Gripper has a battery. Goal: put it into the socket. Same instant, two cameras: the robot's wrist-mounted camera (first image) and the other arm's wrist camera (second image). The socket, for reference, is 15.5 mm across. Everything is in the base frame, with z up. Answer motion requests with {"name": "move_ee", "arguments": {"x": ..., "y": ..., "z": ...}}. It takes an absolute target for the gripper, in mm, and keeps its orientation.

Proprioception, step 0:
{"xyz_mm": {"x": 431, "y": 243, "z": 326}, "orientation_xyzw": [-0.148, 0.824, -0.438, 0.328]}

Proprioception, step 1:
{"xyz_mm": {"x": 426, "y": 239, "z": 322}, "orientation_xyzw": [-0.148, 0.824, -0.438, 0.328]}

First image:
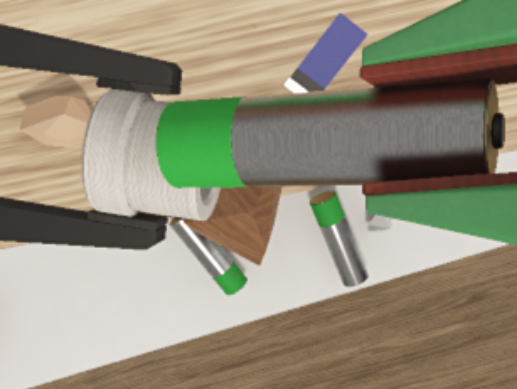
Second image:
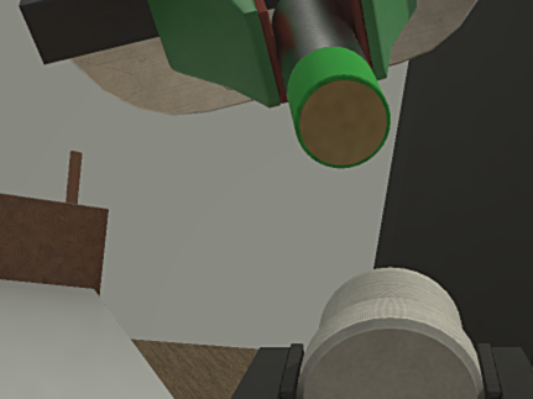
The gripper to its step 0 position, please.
{"name": "move_ee", "arguments": {"x": 431, "y": 243, "z": 326}}
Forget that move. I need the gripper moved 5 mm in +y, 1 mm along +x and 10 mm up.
{"name": "move_ee", "arguments": {"x": 427, "y": 244, "z": 332}}
